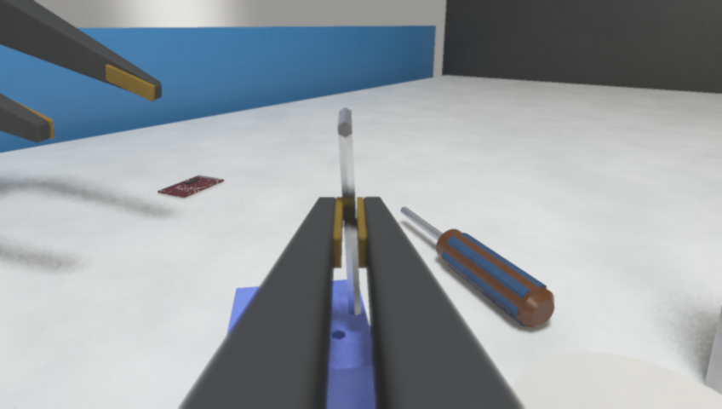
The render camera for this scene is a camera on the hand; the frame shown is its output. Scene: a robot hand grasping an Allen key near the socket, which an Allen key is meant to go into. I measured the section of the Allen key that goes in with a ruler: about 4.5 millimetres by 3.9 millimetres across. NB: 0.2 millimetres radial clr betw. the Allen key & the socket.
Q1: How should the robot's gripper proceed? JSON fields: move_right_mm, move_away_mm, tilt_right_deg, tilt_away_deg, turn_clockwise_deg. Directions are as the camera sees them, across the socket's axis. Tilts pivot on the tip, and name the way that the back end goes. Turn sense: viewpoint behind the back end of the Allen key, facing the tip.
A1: {"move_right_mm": -5.4, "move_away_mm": -1.3, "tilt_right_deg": 2, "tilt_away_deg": 0, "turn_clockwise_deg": -7}

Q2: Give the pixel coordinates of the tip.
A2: (355, 312)

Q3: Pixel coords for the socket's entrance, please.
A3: (338, 334)

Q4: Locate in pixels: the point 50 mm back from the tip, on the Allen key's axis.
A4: (346, 162)

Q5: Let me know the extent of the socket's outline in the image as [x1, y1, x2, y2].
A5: [331, 329, 345, 339]

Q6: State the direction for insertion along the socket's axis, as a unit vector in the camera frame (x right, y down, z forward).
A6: [0.00, 0.93, 0.37]

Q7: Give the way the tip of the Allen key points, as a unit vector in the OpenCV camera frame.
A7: [0.04, 0.93, 0.37]

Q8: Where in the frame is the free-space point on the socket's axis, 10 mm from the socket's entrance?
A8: (337, 308)

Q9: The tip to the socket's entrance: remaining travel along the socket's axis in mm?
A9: 8 mm

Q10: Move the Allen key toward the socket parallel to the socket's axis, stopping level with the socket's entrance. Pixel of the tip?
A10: (355, 331)

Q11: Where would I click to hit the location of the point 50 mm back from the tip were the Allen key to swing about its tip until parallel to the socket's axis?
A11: (353, 162)
